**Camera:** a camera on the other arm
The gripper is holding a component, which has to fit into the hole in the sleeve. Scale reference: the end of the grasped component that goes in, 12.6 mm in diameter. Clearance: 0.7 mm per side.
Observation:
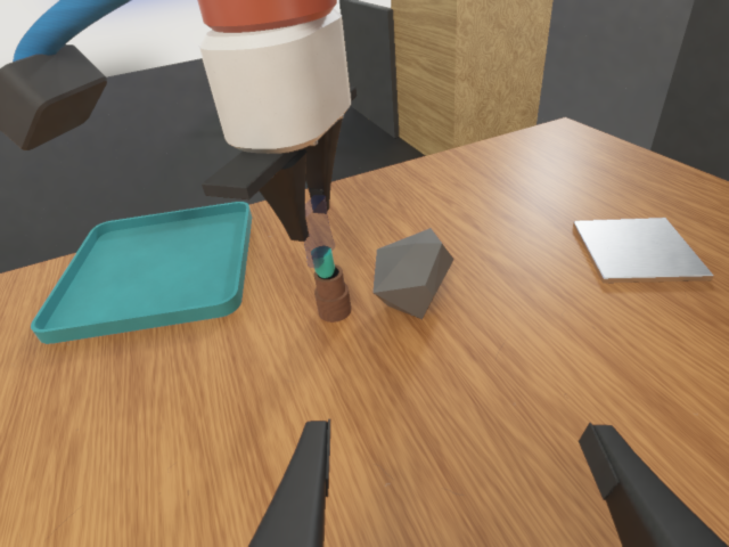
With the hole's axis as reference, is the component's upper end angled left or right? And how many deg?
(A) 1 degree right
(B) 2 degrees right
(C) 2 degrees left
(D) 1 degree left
C
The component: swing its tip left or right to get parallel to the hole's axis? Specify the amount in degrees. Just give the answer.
2 degrees left
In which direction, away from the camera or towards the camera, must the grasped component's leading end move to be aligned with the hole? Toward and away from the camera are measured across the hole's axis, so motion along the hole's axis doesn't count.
Away
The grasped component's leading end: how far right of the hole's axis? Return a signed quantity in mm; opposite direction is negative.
-1
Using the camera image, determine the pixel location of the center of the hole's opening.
(328, 272)
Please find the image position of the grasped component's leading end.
(326, 273)
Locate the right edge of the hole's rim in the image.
(339, 270)
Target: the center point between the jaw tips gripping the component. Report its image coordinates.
(311, 224)
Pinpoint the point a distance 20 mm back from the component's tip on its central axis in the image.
(319, 246)
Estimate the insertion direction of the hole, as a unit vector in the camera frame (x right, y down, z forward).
[0.11, 0.79, 0.60]
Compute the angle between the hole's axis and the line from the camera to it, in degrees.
53
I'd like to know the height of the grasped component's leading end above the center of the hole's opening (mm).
2
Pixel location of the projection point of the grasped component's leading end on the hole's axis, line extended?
(327, 270)
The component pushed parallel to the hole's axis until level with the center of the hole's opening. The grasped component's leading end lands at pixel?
(326, 275)
